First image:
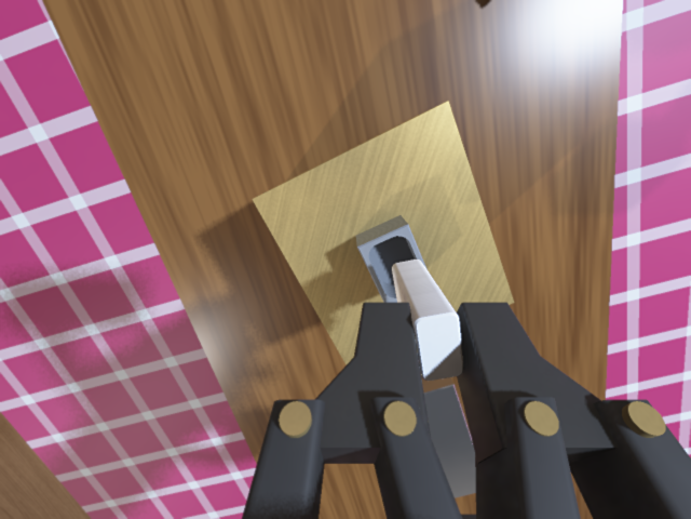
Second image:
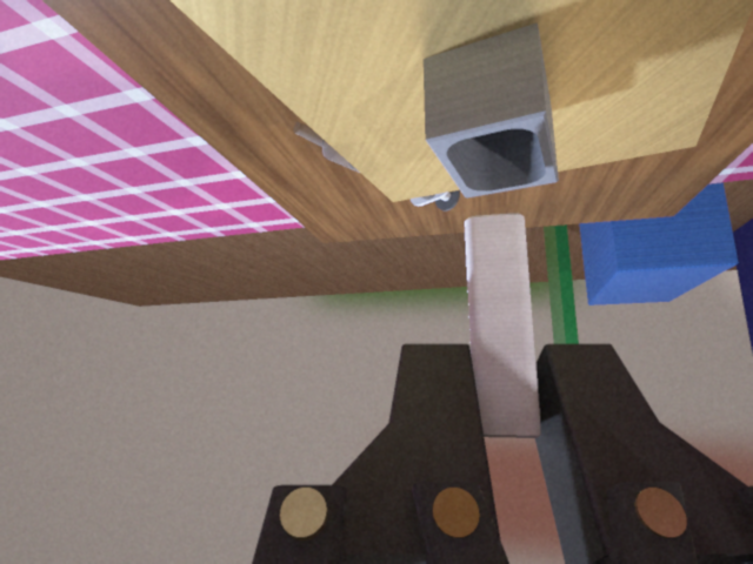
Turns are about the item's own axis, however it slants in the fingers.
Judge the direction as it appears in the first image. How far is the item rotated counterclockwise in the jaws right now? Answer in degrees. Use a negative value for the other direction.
12

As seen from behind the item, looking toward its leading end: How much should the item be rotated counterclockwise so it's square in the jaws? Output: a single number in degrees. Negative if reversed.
-12
